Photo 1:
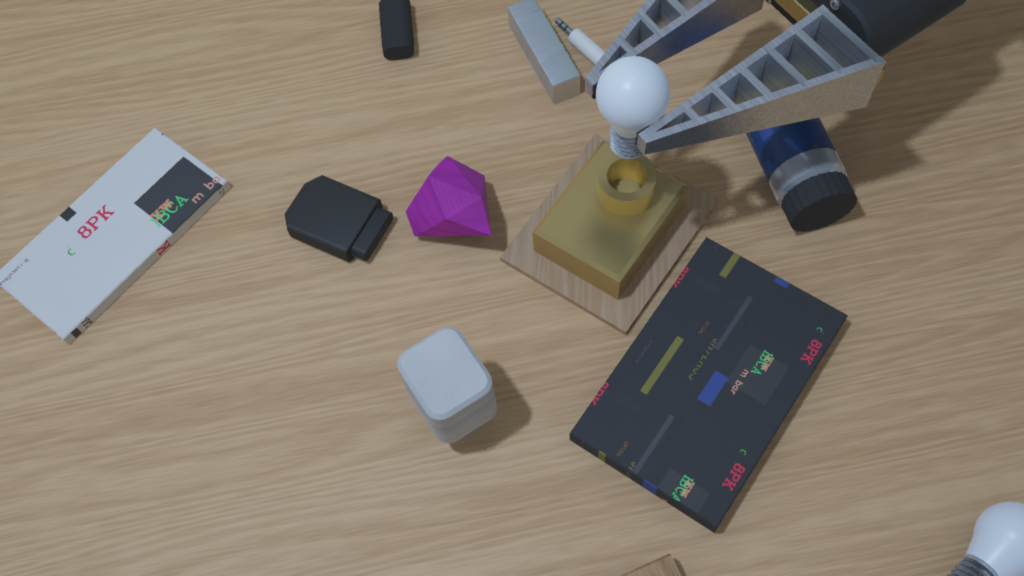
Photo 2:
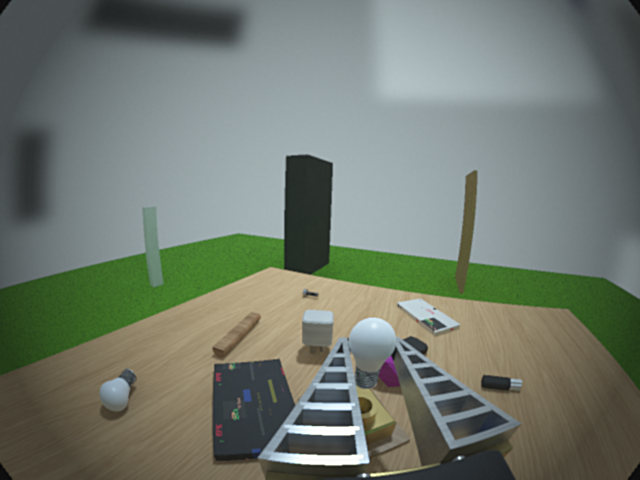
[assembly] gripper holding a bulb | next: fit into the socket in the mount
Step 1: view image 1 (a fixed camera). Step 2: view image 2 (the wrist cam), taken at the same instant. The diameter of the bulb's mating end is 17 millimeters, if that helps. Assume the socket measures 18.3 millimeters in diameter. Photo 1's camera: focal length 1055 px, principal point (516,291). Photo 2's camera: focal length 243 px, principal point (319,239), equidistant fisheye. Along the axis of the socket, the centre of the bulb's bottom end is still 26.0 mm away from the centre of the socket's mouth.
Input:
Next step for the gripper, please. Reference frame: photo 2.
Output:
It's lined up and straight, so guide it straight in.
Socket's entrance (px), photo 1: (626,175)
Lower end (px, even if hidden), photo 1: (628,143)
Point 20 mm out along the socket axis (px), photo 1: (628,151)
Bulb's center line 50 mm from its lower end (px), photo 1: (634,71)
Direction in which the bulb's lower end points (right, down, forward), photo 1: [0.05, 0.43, 0.90]
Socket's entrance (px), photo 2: (360,405)
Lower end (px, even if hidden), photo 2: (365,381)
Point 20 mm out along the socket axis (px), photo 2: (364,387)
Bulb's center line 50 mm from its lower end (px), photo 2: (375,321)
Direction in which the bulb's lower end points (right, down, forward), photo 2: [-0.03, 0.98, 0.18]
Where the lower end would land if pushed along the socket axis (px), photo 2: (360,404)
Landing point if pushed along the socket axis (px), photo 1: (626,175)
